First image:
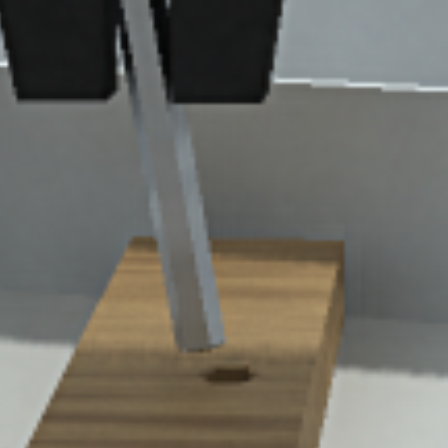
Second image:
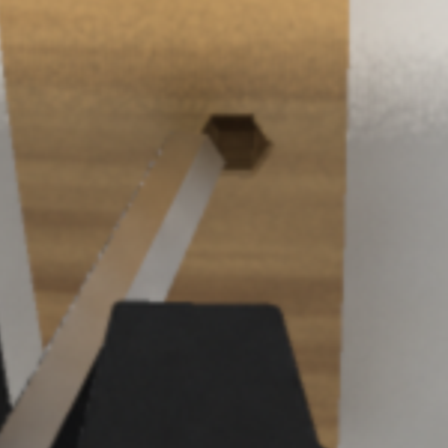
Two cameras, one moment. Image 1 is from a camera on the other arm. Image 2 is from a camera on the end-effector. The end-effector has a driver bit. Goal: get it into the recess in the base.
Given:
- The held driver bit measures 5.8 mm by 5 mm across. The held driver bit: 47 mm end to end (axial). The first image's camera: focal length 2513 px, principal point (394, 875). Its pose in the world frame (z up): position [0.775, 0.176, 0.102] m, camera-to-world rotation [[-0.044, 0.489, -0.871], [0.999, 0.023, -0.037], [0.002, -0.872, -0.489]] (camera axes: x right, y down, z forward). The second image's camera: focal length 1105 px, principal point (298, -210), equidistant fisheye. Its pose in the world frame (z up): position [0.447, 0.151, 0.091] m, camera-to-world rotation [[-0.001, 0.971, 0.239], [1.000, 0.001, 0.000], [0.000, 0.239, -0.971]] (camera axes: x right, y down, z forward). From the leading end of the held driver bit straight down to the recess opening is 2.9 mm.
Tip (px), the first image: (201, 347)
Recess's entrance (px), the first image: (228, 374)
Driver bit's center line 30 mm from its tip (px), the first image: (152, 77)
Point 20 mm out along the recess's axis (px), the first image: (223, 198)
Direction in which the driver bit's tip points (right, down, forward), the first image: [0.14, 0.89, 0.42]
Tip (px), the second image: (191, 157)
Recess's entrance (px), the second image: (231, 145)
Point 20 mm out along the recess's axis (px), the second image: (216, 297)
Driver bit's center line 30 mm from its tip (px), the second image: (72, 391)
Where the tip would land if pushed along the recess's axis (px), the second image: (194, 138)
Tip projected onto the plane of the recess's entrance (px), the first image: (202, 371)
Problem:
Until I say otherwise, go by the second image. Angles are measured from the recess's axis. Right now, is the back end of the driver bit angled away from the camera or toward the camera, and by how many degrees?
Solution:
Toward the camera, 2.3 degrees
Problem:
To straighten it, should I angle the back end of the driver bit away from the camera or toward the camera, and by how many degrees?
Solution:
Away from the camera, 2.3 degrees
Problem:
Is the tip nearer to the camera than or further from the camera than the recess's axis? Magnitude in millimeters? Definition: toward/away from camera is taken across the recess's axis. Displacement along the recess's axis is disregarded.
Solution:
Nearer, 0.2 mm
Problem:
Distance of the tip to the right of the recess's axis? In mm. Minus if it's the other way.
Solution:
-3.2
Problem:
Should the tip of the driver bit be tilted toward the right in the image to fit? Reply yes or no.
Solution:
no
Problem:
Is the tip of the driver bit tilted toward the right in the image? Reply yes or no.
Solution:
yes
